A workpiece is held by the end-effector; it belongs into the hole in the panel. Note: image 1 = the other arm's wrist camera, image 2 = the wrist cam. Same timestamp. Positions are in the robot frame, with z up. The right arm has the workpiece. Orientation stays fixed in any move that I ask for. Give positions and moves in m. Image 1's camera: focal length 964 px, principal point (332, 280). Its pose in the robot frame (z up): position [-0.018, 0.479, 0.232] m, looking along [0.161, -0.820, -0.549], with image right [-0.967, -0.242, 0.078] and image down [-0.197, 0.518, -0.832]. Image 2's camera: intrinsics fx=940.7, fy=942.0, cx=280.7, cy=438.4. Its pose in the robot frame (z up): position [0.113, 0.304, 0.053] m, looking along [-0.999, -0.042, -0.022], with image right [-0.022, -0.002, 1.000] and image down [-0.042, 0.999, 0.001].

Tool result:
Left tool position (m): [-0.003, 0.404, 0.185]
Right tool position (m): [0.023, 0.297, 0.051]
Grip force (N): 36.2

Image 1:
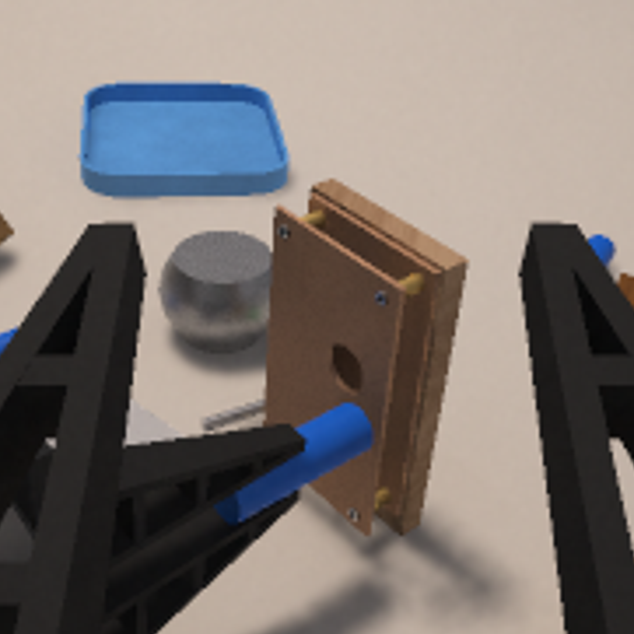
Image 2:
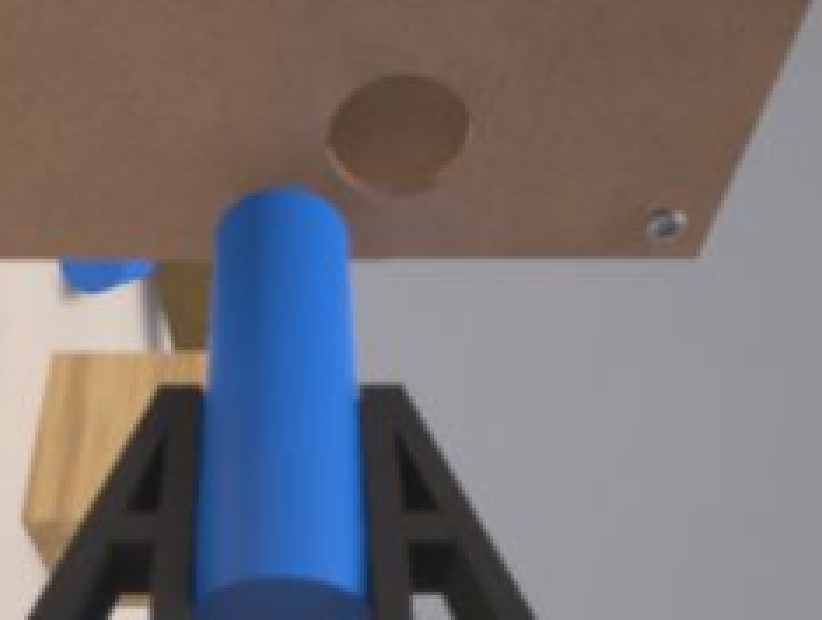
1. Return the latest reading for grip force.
36.2 N
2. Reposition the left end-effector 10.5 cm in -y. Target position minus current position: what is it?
[0.000, -0.105, 0.000]
